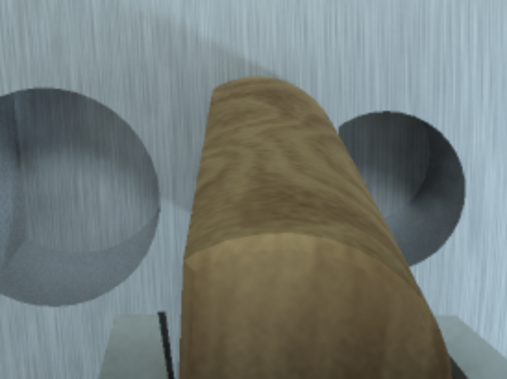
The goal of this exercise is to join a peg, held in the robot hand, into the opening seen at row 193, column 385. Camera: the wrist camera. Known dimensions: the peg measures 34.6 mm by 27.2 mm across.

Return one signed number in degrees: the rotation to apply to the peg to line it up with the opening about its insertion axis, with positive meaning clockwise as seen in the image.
-4.1

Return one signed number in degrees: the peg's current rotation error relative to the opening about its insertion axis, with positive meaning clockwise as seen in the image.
4.1

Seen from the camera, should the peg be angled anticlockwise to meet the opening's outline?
Yes

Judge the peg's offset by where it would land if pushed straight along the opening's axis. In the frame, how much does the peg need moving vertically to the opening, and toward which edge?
6.3 mm, toward the bottom edge

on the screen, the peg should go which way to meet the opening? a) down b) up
a

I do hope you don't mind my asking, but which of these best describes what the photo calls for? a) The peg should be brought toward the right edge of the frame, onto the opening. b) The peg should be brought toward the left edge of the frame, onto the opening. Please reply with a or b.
a
